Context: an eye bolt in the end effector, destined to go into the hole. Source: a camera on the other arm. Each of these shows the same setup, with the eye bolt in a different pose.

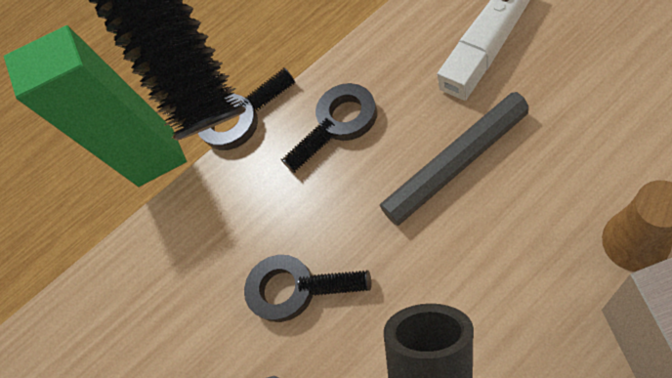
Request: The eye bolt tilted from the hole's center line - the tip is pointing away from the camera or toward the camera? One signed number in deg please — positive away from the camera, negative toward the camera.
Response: -11.4

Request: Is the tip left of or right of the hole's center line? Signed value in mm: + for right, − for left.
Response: -24.9

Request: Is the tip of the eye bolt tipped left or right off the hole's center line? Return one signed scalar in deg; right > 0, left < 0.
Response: +17.9

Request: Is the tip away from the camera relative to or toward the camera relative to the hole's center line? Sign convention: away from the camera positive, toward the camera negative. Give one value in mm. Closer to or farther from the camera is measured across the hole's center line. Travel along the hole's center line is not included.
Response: +9.9
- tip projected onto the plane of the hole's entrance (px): (263, 319)

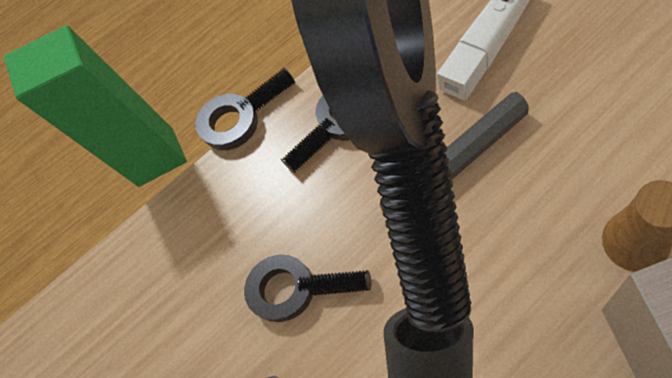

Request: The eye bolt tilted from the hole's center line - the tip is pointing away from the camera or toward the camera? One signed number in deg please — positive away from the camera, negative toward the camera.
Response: +0.8

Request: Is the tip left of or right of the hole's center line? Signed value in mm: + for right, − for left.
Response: +1.9

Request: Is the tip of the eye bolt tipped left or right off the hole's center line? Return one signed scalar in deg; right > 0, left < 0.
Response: +7.9

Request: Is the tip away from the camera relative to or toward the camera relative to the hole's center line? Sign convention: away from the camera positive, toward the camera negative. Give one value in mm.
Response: +0.2
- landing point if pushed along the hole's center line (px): (440, 327)

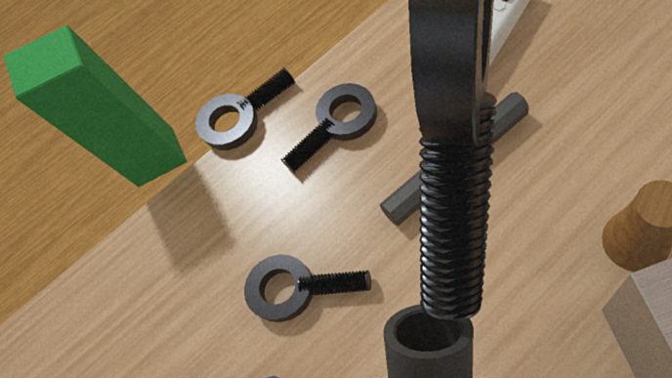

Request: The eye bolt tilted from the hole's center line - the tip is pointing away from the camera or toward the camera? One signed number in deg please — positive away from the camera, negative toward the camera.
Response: +1.1

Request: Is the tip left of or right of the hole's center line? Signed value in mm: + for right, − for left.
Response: +3.7

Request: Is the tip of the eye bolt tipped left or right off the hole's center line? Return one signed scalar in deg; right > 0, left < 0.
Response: -2.2

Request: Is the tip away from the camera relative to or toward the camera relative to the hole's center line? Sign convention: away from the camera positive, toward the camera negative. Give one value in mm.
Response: +3.3
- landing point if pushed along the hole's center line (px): (451, 315)

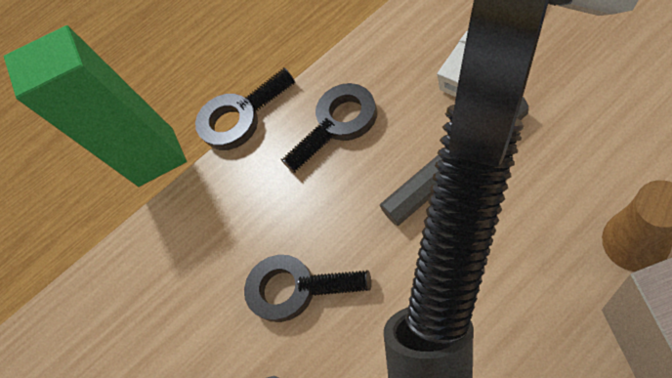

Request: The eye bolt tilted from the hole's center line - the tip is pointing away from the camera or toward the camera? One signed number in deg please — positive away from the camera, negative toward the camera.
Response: -1.0

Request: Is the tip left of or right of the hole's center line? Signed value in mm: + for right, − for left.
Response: +1.3

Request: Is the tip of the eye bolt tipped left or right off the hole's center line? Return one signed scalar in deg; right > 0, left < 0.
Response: -12.4

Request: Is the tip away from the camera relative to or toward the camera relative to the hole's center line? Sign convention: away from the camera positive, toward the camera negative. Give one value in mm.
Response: -0.5
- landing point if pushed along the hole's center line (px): (437, 330)

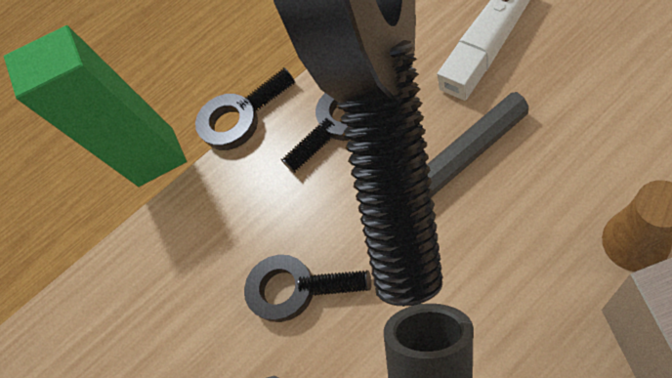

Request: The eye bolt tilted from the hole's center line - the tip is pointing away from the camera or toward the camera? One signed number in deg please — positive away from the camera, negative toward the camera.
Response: +0.2

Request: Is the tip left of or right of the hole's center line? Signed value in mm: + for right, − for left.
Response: -2.4

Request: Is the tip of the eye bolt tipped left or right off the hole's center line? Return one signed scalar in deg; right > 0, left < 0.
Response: +4.6

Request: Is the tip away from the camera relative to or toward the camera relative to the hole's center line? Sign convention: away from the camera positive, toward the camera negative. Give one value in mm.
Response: -1.1
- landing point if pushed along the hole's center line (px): (413, 333)

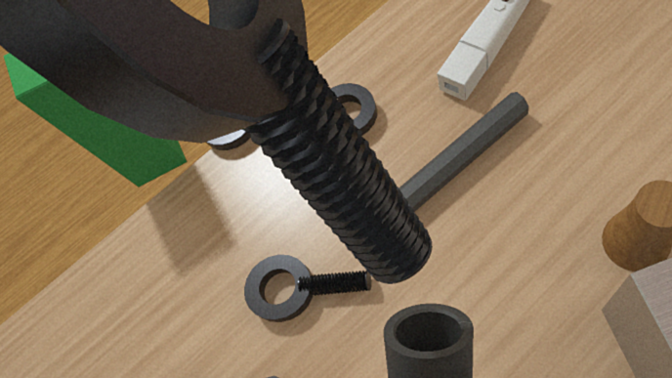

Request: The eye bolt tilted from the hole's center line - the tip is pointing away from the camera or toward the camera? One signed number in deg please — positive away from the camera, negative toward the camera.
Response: +18.6

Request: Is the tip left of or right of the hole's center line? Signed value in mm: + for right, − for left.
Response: -3.3

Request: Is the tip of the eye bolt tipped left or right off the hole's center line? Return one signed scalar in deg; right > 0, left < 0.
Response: +23.9

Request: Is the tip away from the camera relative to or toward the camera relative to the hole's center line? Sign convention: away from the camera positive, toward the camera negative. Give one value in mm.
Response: -0.9
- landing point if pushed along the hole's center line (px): (407, 333)

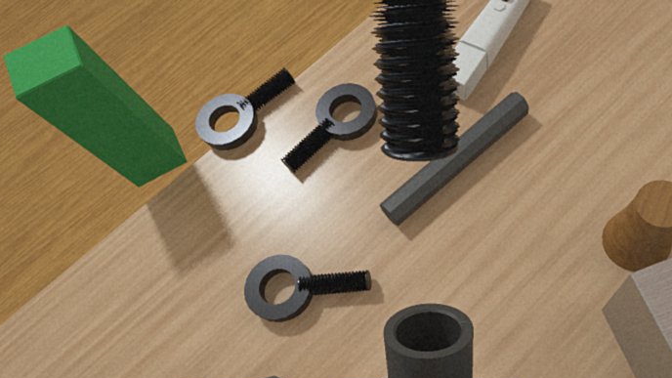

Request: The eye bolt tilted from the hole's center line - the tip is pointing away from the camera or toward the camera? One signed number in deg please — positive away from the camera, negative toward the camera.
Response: 0.0

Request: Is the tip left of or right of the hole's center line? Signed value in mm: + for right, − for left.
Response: 0.0

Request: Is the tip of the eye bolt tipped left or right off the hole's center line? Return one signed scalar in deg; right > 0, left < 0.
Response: 0.0

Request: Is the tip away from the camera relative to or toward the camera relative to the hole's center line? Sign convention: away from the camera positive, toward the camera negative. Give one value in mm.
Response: 0.0
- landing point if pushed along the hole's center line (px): (428, 328)
